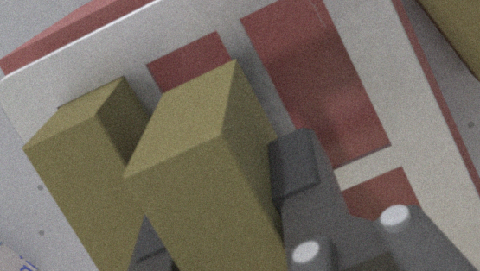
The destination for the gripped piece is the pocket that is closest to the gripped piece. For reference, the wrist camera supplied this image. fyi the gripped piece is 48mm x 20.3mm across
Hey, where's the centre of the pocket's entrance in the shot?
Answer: x=223, y=126

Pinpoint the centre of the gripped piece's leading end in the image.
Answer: x=244, y=156

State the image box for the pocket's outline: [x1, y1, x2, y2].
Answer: [145, 30, 297, 214]

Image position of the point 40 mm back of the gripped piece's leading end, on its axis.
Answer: x=234, y=241

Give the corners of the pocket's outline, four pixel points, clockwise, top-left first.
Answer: x=145, y=64, x=216, y=30, x=297, y=185, x=229, y=214

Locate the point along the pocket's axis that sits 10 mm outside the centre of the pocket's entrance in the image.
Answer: x=219, y=140

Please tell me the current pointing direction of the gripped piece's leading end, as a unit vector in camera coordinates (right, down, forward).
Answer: [0.06, -0.30, 0.95]

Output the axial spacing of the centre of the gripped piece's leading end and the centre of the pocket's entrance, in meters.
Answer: 0.0122 m

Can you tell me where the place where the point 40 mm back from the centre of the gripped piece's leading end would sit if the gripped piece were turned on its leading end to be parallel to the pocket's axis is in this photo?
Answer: x=233, y=239

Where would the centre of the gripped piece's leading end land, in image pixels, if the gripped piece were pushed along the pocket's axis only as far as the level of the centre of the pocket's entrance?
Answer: x=246, y=138

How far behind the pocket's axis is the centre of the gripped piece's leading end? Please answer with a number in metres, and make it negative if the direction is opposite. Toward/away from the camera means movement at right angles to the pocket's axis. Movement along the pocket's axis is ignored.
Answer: 0.0023

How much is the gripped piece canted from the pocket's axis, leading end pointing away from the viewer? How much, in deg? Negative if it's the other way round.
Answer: -1

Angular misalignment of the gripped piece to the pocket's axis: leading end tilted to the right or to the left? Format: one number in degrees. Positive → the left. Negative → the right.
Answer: 0
